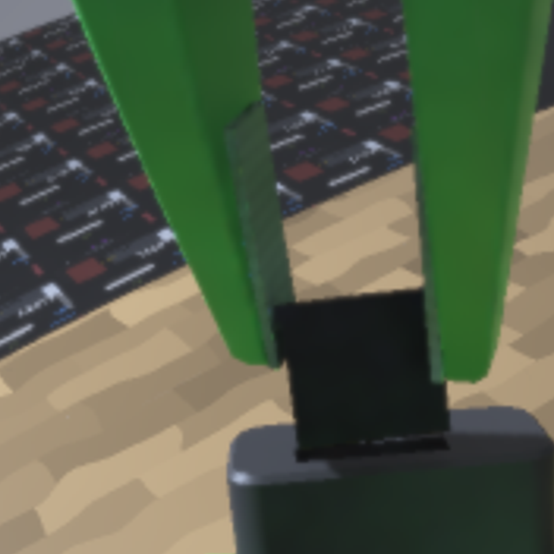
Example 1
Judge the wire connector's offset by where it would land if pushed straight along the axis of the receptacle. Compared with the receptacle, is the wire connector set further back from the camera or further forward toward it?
Further forward
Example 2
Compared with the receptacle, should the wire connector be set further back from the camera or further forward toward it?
Further back
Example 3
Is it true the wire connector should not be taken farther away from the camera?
No
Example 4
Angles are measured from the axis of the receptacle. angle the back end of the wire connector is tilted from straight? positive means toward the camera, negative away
-7°
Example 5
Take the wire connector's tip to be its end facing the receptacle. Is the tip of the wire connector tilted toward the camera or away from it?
toward
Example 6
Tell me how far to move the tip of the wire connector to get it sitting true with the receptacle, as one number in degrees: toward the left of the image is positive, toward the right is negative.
3°
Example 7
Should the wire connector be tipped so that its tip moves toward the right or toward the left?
Its tip should move toward the left.
